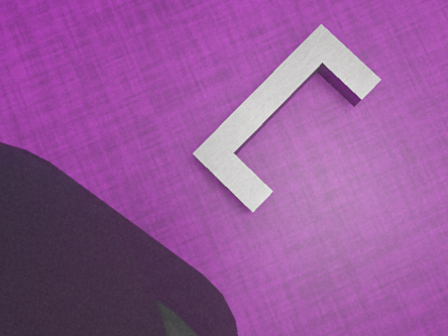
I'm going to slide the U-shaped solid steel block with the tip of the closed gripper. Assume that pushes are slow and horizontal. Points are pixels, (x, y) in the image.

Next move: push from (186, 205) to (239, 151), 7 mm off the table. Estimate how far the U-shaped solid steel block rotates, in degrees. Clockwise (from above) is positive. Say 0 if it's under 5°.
0
